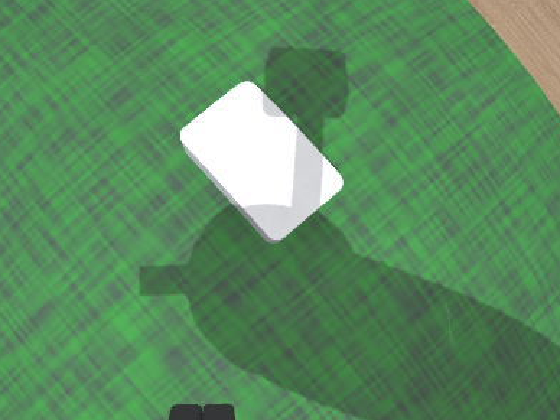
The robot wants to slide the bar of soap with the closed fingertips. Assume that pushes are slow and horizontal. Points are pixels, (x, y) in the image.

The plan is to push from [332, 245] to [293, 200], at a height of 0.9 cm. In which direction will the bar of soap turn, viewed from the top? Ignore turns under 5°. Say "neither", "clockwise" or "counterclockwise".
neither
